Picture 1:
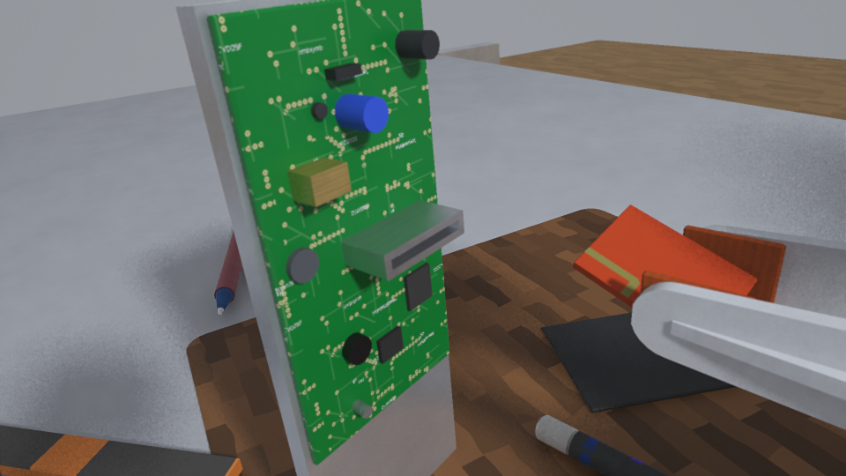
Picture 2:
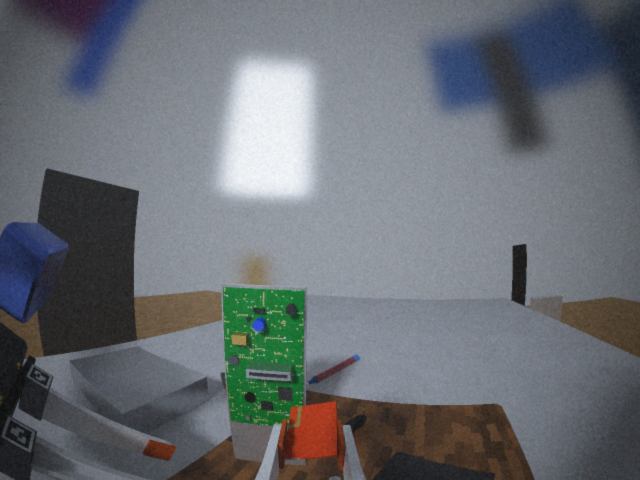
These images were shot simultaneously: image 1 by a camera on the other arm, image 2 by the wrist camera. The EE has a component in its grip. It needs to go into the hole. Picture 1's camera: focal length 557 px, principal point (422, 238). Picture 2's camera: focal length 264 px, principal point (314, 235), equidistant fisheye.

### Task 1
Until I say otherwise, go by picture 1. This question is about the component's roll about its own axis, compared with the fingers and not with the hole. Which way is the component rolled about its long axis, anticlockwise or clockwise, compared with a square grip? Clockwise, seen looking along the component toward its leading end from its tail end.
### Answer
Anticlockwise
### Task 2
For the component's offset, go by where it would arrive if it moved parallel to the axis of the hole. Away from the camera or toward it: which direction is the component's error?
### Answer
Away from the camera.
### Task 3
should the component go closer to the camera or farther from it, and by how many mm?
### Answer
closer to the camera, 25.9 mm
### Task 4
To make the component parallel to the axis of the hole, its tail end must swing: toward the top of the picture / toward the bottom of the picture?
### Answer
Up
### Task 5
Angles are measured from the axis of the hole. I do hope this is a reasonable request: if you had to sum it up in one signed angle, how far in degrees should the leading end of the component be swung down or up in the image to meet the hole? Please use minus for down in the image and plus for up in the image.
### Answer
-19°
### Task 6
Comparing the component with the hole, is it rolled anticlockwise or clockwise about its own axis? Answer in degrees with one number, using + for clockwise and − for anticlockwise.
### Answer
-17
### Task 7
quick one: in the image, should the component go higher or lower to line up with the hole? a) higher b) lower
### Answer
b
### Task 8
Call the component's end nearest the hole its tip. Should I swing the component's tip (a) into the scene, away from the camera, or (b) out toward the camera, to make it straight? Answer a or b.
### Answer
a
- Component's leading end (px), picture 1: (602, 234)
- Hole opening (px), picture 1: (427, 243)
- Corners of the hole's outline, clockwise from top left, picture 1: (391, 260), (458, 219), (459, 228), (392, 270)
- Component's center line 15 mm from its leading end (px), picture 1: (659, 270)
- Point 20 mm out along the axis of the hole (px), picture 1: (499, 265)
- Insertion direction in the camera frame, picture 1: [-0.76, -0.22, 0.61]
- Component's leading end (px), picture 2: (313, 405)
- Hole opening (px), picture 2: (268, 375)
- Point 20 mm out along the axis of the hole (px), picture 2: (262, 389)
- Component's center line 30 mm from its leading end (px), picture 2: (310, 454)
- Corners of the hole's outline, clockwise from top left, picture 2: (248, 371), (287, 374), (287, 378), (249, 375)
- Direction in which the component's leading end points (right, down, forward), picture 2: [0.04, -0.28, 0.96]
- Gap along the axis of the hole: 29.9 mm
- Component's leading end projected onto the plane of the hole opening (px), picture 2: (314, 380)
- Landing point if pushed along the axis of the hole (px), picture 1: (496, 210)
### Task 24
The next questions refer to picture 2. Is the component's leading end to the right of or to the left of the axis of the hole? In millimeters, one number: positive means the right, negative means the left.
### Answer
28.6
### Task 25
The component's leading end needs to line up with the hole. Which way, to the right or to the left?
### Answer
Left
